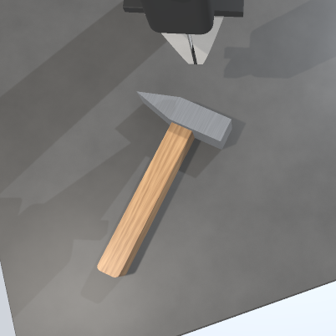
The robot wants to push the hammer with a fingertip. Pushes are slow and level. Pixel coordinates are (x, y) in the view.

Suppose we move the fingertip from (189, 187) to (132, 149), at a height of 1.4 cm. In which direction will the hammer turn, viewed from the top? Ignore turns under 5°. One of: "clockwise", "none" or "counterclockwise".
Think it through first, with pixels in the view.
In the view, it goes mostly left.
The center of mass is at (187, 127).
The push's line passes below the center of mass.
Pushing left, below the center of mass, turns it clockwise.
Answer: clockwise
